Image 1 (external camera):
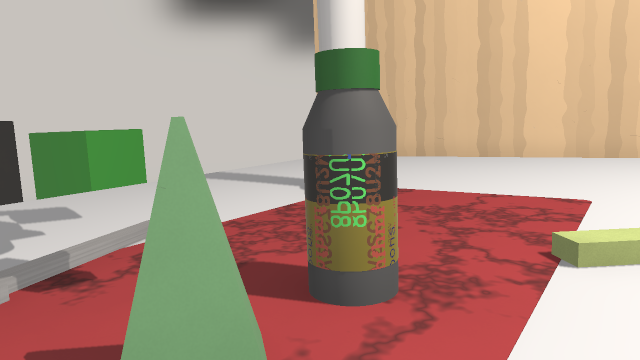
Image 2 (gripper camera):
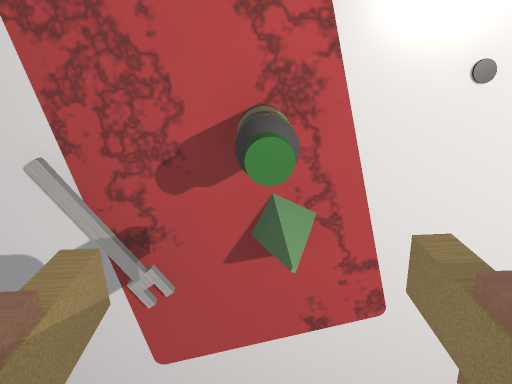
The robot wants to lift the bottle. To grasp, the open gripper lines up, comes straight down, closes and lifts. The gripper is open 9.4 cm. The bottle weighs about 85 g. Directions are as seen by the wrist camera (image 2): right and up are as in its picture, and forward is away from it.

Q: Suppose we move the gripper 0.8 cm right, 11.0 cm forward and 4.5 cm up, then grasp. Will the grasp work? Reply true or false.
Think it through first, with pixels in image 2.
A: Open fingertips: (192, 160) and (346, 154)
Their height above the table: 8.1 cm
Way in: clear.
The fingers overlap it by 2.4 cm from their tips.
Width at the pads: 3.1 cm
Once gripped, the pads press on it about 25° from head-on.
Weight: about 85 g
Center of mass: (265, 141), 0.3 cm horizontally from the middle of where it's gripped
The pads can hold that.
Answer: true

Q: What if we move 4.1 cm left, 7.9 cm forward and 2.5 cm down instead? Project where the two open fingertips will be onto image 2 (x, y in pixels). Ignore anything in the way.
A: (90, 289) and (268, 281)

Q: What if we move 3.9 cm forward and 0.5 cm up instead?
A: (144, 240) and (368, 231)

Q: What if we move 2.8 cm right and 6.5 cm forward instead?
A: (216, 244) and (409, 236)

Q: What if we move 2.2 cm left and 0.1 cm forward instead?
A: (38, 273) and (334, 260)

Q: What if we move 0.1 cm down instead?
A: (107, 275) and (406, 263)

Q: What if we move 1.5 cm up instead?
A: (107, 225) and (406, 213)

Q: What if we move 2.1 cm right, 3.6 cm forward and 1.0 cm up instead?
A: (193, 229) and (421, 219)

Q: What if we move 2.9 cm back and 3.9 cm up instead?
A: (57, 137) and (456, 121)
